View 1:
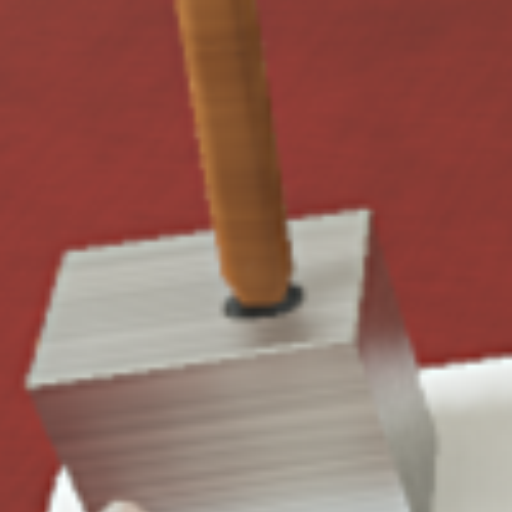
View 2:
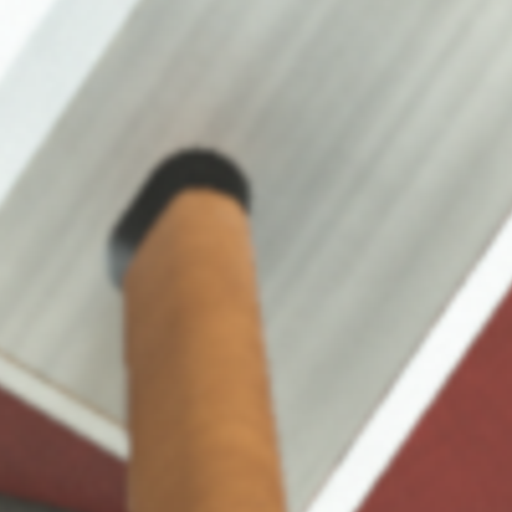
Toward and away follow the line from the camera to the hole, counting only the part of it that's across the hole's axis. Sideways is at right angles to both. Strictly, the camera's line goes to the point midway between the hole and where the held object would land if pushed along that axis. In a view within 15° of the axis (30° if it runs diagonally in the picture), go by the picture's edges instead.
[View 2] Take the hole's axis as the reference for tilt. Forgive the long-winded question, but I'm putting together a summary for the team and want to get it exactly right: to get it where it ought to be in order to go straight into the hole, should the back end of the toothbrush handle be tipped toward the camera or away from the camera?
Toward
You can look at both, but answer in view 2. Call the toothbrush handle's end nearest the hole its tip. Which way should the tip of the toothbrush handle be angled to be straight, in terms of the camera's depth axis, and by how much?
Away from the camera, 9°
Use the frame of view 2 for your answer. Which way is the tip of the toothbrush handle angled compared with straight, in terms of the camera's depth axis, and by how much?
Toward the camera, 9°
